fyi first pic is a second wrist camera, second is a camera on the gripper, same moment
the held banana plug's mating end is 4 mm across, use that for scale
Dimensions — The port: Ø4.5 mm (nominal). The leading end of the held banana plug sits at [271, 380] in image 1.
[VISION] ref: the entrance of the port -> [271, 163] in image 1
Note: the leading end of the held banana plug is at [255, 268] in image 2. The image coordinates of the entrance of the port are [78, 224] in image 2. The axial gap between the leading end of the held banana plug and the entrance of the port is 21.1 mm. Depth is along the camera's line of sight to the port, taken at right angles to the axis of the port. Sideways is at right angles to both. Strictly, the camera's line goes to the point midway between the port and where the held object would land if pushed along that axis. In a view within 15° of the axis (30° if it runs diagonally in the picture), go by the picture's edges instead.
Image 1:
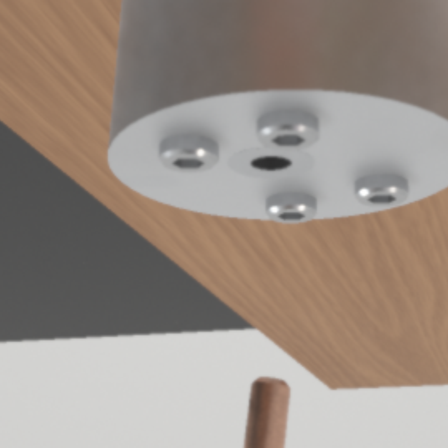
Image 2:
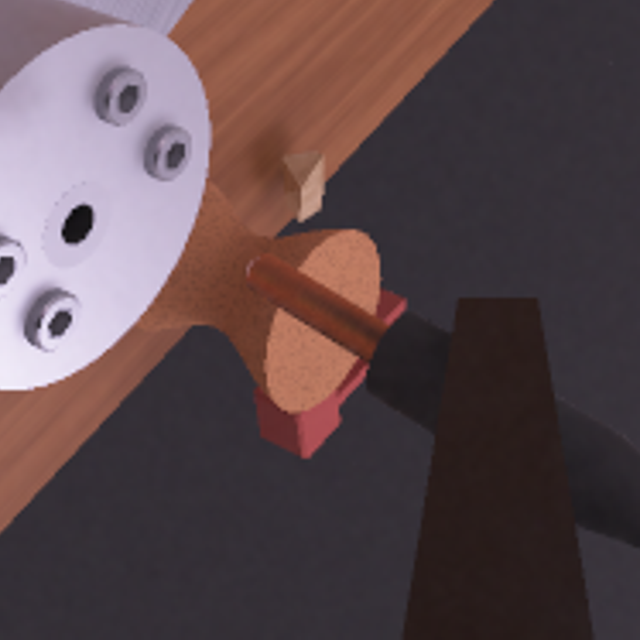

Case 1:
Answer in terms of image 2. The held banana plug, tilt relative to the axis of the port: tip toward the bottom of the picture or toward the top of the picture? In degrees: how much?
6.5 deg up

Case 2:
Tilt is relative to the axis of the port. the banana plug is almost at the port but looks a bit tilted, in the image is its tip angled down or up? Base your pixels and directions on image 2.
its tip is angled up.

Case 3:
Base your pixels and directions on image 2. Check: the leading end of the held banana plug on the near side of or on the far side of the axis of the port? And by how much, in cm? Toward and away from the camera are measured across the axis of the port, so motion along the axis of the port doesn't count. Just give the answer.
0.31 cm to the far side

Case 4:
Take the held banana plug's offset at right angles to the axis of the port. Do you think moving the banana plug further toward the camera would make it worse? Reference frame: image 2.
No

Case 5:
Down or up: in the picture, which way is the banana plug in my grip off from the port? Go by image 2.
up

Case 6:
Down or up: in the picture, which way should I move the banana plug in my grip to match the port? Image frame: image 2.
down
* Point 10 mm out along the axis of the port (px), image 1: [271, 256]
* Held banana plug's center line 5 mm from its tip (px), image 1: [265, 434]
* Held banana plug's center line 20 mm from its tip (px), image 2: [410, 363]
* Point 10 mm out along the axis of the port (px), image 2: [145, 254]
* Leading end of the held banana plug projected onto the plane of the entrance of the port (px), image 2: [108, 205]
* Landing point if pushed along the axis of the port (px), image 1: [270, 176]
